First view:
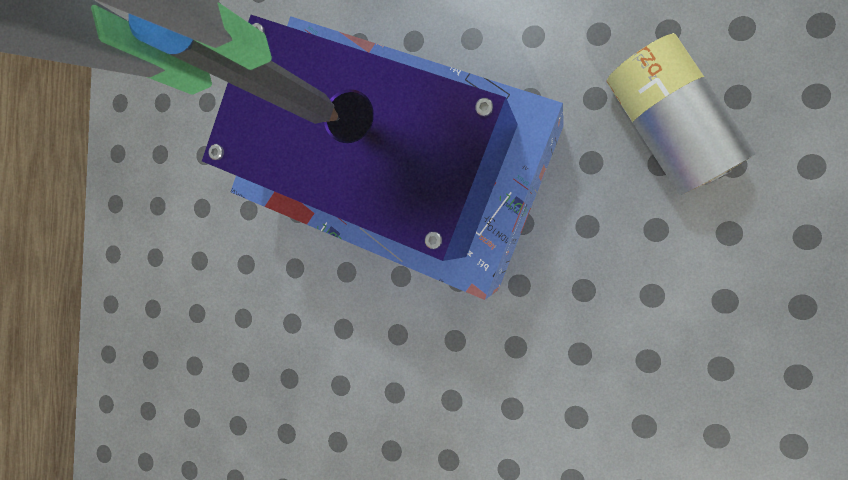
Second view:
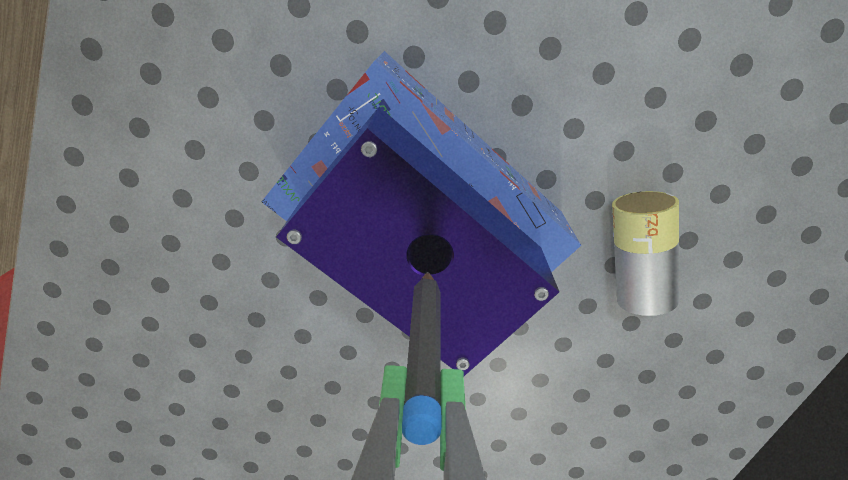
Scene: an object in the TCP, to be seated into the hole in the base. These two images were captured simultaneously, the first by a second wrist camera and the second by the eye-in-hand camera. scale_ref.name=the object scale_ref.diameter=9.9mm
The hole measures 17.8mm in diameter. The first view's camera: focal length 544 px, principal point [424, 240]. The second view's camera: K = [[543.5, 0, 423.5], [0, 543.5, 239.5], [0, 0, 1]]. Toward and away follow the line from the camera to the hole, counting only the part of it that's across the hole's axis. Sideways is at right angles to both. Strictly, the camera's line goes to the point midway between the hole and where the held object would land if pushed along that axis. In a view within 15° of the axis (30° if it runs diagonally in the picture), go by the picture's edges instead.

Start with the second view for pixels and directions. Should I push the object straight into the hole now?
No. Shift the object 2.9 mm towards the camera. Then guide it straight in.
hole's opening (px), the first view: [348, 116]
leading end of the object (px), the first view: [338, 118]
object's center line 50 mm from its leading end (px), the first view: [256, 74]
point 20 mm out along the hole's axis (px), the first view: [324, 102]
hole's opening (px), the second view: [430, 255]
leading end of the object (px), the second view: [427, 272]
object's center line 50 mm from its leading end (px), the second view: [424, 345]
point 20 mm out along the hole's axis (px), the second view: [429, 278]
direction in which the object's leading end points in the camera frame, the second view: [0.02, -0.39, 0.92]
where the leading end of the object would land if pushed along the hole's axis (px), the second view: [428, 262]
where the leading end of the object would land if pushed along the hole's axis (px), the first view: [348, 124]
